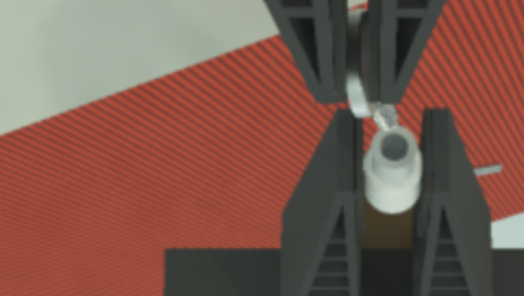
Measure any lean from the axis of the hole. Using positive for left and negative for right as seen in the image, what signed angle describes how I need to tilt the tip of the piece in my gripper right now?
14°
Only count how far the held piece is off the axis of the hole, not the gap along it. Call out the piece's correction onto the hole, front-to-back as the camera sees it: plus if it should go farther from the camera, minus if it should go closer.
-2 mm
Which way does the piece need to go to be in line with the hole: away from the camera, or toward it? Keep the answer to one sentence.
It needs to go toward the camera.
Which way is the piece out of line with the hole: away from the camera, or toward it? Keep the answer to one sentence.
It is out of line away from the camera.
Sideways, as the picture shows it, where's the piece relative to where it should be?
Too far left
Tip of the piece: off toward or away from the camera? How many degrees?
Toward, 10°
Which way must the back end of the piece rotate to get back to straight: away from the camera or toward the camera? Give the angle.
Toward the camera, 10°
